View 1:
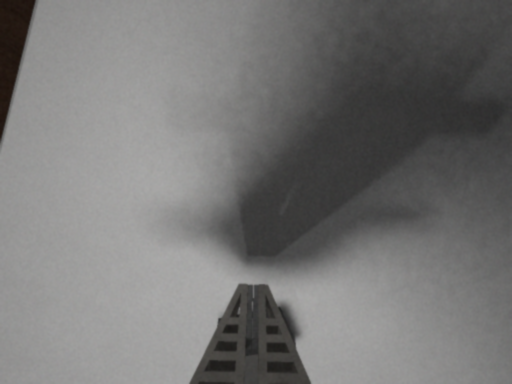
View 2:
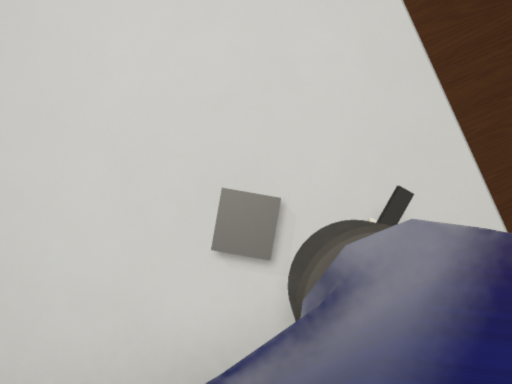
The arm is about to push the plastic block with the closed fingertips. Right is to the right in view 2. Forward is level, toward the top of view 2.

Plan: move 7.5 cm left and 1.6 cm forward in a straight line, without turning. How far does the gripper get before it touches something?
About 3.3 cm
